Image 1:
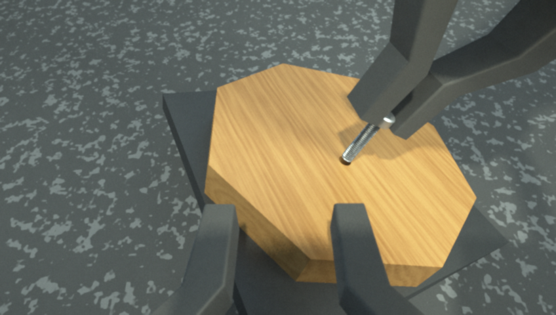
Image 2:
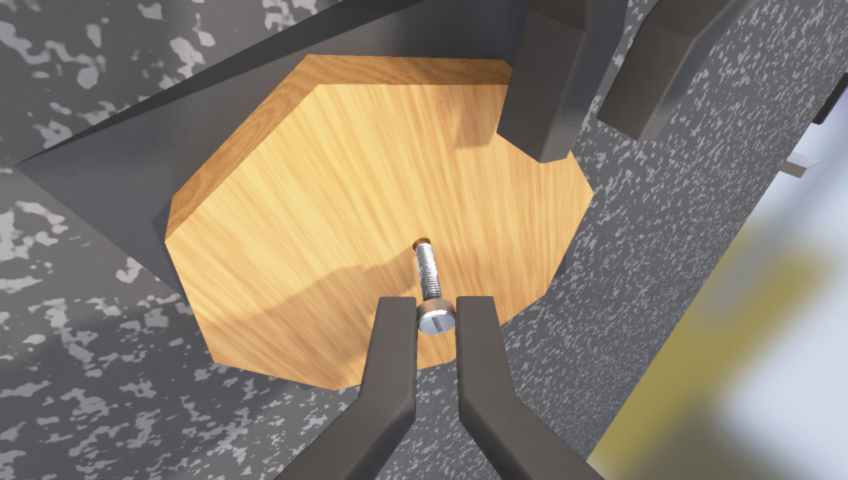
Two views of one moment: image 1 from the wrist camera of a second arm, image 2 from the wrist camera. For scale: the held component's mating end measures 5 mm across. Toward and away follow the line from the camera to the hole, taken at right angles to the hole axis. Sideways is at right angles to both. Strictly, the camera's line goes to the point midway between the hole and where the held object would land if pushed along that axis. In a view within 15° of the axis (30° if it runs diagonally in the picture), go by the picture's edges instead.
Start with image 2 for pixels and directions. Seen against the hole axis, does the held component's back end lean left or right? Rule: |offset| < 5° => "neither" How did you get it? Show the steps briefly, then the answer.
Tip at (423, 249)
20 mm back along its center line: (434, 306)
If it were straight, that would be at (449, 303)
The difference has a component of 15.2 px left
At about 4.05 px/mm, that's 15.2 / 4.05 = 3.8 mm
Its back end leans asin(3.8 / 20) = 11° that way, so its tip points right
Answer: Left
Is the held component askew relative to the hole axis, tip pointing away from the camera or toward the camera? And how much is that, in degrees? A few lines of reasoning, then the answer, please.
If it were straight, the held component would be seen about 48° from end-on
It's seen about 45° from end-on
Its back end leans 48 - 45 = 3° toward the camera, so its tip points away from the camera
Answer: 3° away
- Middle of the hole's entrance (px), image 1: (345, 160)
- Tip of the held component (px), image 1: (346, 157)
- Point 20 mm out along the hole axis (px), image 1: (365, 125)
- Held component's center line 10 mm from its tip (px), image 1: (360, 141)
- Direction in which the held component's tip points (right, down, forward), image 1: [-0.44, 0.66, 0.61]
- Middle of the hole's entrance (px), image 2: (421, 244)
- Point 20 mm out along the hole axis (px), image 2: (446, 297)
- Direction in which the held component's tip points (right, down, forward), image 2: [-0.14, -0.69, 0.71]
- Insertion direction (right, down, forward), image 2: [-0.33, -0.66, 0.68]
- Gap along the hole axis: 1.9 mm
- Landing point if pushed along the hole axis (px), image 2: (421, 244)
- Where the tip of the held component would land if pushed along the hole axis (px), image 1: (344, 160)
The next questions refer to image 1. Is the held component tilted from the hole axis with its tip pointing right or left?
Left
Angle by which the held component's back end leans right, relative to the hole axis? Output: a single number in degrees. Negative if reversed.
9
